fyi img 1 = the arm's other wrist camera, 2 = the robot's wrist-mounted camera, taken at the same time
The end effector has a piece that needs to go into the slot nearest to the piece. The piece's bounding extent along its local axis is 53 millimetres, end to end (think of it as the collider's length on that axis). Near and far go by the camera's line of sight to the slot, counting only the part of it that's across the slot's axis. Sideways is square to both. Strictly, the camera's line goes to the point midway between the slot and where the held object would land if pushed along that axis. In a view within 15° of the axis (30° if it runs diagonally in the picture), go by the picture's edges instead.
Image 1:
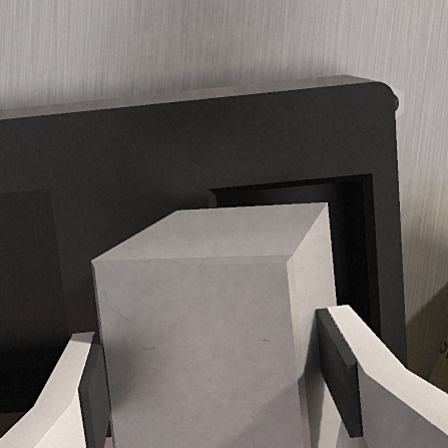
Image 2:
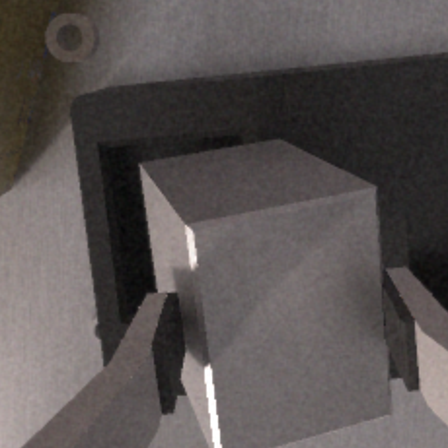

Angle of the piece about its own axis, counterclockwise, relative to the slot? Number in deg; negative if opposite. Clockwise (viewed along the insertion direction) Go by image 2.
1.1
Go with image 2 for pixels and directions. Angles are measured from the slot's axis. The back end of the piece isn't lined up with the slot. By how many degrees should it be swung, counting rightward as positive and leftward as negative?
-17.6°
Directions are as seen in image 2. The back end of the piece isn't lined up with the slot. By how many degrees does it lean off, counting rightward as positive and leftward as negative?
+17.6°
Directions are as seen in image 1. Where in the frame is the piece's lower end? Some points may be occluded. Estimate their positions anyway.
(260, 302)
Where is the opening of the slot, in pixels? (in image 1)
(296, 280)
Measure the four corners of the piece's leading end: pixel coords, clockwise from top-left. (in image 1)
(182, 213), (323, 206), (340, 395), (201, 390)
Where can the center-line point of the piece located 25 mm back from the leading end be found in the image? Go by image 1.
(236, 338)
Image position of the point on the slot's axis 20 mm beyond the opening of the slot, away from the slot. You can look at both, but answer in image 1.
(311, 308)
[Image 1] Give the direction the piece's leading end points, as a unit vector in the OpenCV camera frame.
[0.33, -0.12, 0.94]
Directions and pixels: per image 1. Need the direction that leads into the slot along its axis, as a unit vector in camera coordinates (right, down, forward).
[0.03, -0.17, 0.98]
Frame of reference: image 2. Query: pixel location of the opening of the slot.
(183, 227)
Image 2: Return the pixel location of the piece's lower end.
(221, 238)
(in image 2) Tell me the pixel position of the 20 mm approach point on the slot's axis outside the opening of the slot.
(175, 249)
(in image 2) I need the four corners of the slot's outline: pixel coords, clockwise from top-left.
(105, 148), (241, 135), (258, 305), (126, 316)
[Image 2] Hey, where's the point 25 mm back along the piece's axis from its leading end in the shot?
(251, 274)
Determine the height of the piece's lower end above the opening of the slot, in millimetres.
13
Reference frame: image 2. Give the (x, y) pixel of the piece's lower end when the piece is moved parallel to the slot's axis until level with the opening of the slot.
(222, 224)
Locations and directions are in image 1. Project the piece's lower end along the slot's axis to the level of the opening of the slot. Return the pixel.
(254, 283)
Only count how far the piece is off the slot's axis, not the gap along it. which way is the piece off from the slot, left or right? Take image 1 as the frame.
left
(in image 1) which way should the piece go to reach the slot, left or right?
right
